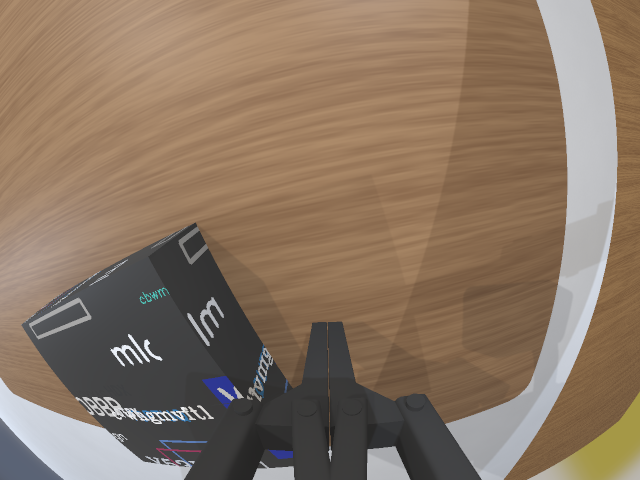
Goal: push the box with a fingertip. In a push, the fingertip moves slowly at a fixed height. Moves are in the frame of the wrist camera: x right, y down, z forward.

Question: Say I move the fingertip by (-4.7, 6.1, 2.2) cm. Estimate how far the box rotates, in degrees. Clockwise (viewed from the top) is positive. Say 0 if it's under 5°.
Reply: 33

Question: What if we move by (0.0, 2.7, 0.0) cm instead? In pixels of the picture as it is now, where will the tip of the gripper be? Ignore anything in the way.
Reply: (327, 399)
